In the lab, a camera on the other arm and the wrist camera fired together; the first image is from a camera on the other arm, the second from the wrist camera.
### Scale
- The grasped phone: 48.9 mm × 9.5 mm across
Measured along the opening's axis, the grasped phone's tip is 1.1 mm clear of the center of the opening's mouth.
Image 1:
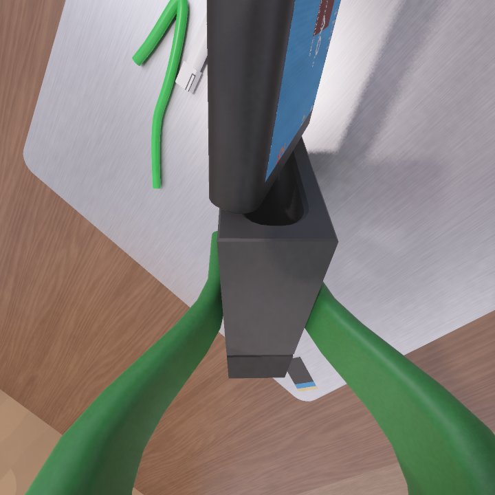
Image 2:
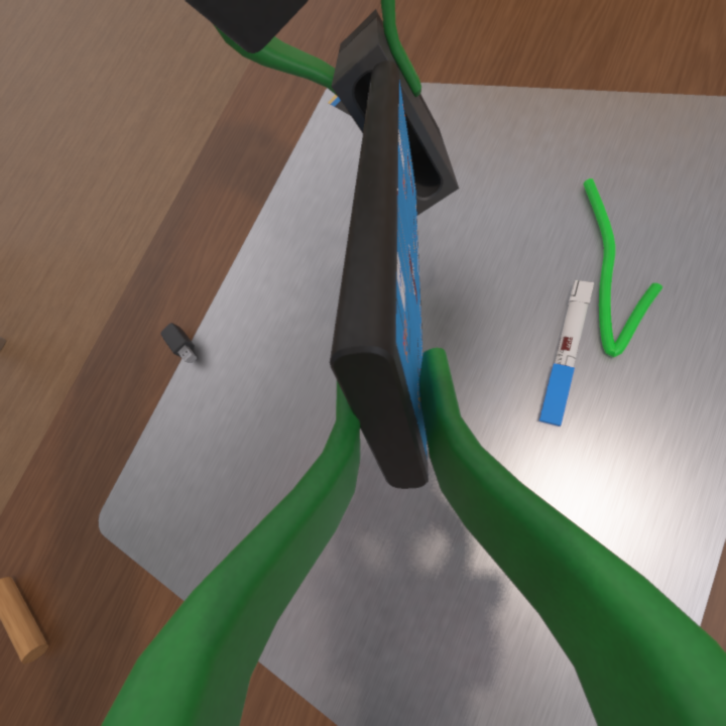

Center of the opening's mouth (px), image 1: [265, 151]
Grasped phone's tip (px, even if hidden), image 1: [269, 153]
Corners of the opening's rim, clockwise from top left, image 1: [240, 109], [279, 110], [308, 222], [242, 222]
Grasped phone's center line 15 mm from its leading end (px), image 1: [281, 78]
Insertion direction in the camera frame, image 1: [-0.02, 0.66, 0.75]
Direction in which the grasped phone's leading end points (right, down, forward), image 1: [-0.09, 0.67, 0.74]
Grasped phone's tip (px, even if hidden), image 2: [395, 137]
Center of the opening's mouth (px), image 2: [400, 142]
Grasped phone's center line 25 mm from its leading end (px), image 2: [395, 168]
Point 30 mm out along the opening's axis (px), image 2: [405, 175]
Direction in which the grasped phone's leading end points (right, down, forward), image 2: [0.06, -0.79, 0.61]
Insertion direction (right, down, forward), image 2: [0.01, -0.76, 0.65]
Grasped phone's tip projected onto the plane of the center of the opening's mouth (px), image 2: [395, 136]
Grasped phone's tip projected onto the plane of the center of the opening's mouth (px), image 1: [269, 157]
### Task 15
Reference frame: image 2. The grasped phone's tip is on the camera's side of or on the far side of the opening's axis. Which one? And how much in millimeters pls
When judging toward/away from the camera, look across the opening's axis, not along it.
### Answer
Camera's side, 2 mm
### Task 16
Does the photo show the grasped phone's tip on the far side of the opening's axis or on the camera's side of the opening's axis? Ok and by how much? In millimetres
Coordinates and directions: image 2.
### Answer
Camera's side, 2 mm
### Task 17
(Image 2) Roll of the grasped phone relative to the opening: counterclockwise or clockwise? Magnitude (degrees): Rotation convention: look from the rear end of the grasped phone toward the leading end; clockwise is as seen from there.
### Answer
Clockwise, 23°
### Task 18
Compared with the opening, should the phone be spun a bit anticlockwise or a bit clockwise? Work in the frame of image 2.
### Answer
anticlockwise
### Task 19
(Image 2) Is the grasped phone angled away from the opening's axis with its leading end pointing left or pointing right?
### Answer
Right
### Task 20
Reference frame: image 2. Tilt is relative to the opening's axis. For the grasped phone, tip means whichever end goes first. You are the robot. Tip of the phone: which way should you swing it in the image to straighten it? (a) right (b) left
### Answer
b
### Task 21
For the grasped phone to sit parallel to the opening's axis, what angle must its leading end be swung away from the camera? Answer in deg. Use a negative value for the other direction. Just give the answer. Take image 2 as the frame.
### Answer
+2
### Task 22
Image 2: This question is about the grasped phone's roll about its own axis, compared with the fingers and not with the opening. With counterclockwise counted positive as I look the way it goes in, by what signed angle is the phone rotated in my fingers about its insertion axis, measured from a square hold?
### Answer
14°
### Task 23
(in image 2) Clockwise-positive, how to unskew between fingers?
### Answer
+14°
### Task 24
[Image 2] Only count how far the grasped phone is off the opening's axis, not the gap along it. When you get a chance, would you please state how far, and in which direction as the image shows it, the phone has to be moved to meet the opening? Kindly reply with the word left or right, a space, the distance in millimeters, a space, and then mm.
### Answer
right 2 mm
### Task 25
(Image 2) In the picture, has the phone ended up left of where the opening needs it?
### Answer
Yes
